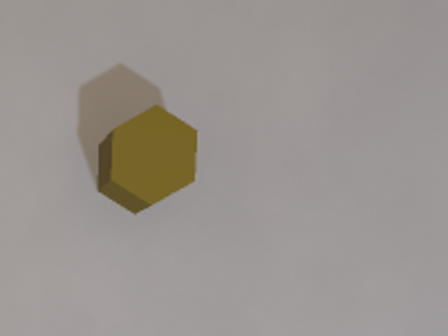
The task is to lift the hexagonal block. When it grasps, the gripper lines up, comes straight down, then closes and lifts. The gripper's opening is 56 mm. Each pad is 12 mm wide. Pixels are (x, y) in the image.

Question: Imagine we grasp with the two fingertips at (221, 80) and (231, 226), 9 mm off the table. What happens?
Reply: The fingers miss it, and close on air.
